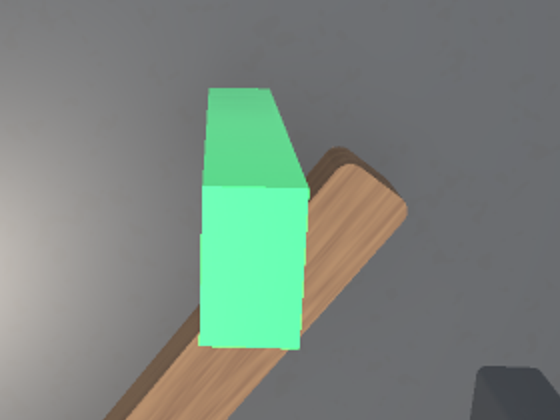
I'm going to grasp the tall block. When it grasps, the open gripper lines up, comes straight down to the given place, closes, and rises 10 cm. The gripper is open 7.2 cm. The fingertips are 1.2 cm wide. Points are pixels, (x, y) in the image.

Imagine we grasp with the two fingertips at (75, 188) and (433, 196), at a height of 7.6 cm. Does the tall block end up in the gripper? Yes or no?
Yes
